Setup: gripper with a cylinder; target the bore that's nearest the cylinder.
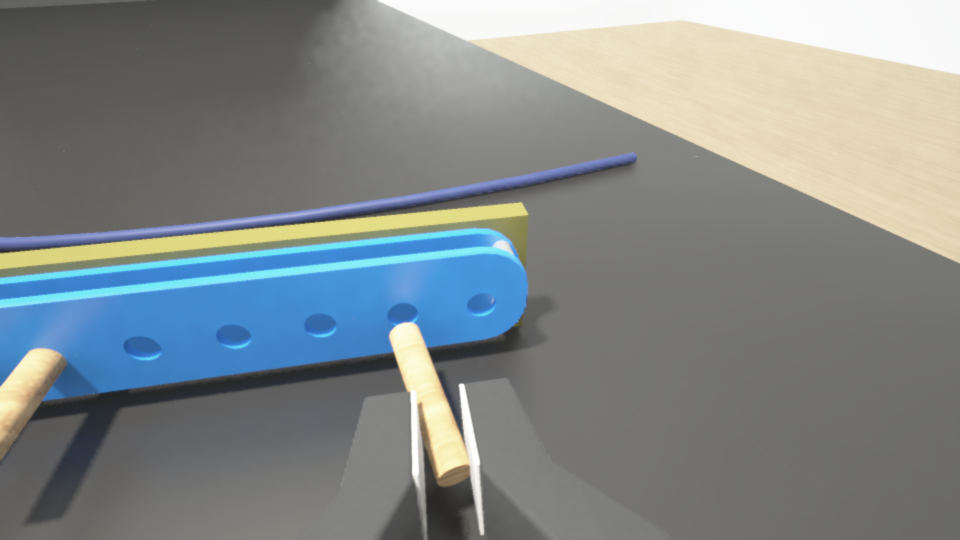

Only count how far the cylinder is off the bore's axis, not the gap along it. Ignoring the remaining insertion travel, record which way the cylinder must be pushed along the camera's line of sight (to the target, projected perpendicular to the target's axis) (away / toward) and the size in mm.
Toward, 1.9 mm
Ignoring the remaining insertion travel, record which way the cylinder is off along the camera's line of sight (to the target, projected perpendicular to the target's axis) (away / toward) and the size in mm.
Away, 1.9 mm
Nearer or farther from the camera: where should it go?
nearer
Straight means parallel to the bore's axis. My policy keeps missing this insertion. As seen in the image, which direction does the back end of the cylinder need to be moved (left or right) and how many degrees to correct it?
Left, 11 degrees
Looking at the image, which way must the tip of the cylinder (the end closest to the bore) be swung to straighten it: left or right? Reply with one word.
right
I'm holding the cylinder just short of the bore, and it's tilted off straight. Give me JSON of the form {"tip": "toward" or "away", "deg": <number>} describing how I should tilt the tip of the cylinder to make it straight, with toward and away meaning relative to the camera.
{"tip": "away", "deg": 7}
